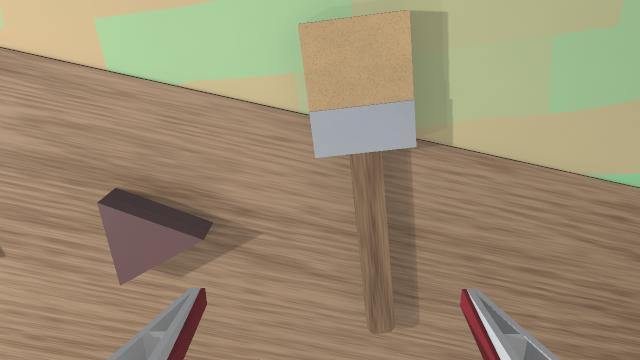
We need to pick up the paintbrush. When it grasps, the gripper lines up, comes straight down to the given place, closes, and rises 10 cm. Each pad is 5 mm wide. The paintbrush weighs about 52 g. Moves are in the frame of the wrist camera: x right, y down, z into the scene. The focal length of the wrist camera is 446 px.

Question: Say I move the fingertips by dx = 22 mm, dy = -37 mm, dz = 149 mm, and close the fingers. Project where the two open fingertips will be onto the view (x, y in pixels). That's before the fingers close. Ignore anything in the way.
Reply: (311, 163) and (416, 163)

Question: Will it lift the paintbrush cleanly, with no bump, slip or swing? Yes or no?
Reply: Yes
